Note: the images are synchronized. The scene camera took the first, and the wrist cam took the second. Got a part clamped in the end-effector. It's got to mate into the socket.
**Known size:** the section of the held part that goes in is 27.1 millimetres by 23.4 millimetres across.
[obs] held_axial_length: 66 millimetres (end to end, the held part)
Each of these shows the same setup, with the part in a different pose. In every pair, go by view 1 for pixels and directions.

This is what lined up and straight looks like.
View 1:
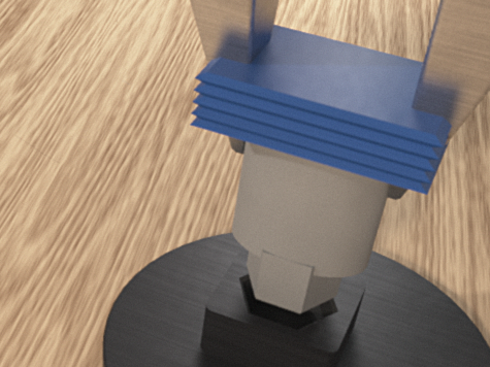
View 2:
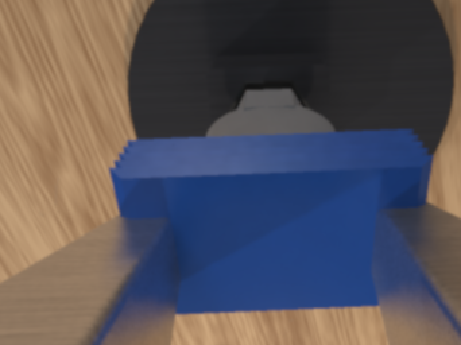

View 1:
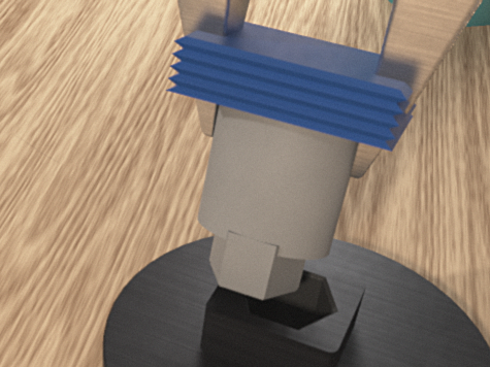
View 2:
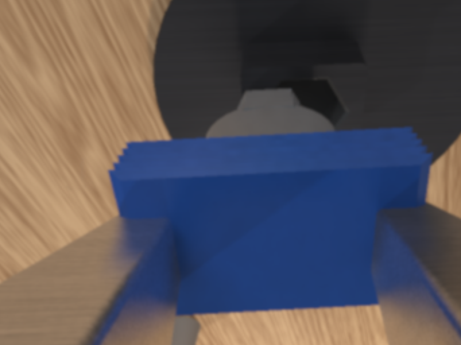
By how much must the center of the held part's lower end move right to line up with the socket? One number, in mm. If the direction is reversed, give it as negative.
+10.9

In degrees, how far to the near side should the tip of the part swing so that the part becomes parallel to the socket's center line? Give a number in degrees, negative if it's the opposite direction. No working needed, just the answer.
-13

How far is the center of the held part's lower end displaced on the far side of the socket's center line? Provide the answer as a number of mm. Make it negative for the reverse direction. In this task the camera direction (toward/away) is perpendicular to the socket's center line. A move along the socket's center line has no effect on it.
+1.0

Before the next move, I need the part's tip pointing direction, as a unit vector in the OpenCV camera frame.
[-0.15, 0.86, 0.49]

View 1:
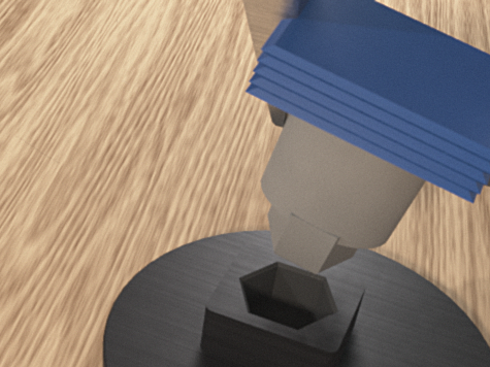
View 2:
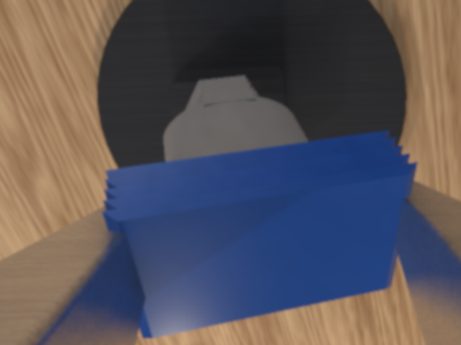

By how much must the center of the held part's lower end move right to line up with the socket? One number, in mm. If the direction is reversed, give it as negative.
-2.1

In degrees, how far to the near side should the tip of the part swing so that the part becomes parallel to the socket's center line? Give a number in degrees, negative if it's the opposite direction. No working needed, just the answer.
+10

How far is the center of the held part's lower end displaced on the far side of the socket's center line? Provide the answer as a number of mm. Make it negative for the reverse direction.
+11.1

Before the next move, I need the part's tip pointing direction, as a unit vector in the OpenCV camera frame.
[-0.20, 0.57, 0.80]

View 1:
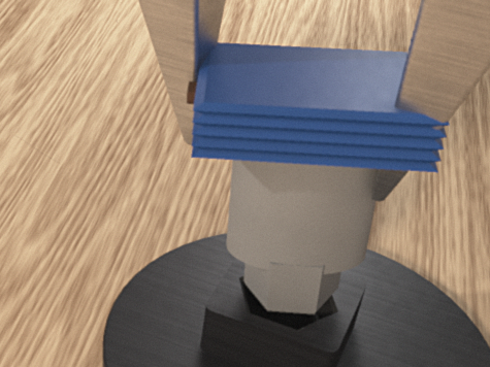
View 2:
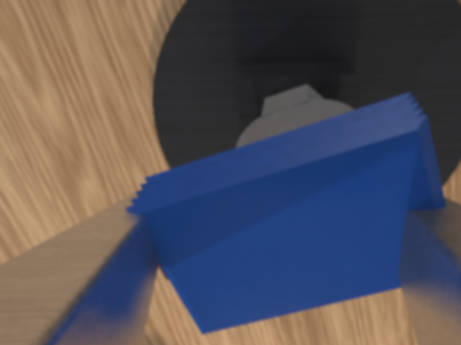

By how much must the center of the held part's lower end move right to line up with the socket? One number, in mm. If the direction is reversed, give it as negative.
-0.3

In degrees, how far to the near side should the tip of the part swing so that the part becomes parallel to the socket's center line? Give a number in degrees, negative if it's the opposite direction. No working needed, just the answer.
-1

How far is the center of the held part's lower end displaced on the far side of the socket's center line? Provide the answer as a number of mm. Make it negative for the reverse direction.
+2.1

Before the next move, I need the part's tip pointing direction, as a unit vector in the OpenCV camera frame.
[0.00, 0.76, 0.64]

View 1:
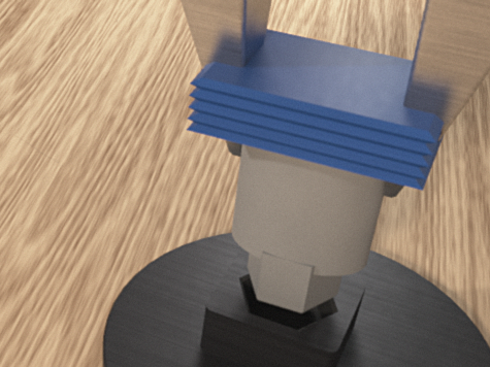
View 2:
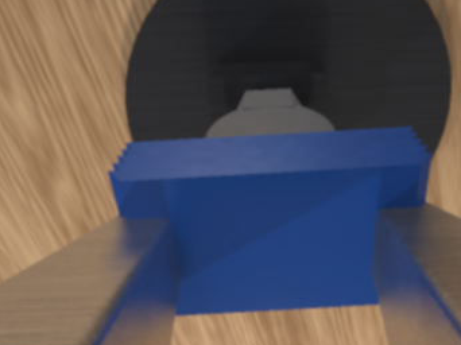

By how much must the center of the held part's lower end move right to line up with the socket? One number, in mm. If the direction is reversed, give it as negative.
-0.3

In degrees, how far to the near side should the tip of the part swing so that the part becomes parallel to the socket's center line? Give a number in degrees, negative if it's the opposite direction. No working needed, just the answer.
0

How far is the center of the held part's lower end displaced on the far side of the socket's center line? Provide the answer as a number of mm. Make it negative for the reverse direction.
+2.1

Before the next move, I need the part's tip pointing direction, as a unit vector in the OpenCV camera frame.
[-0.04, 0.75, 0.66]
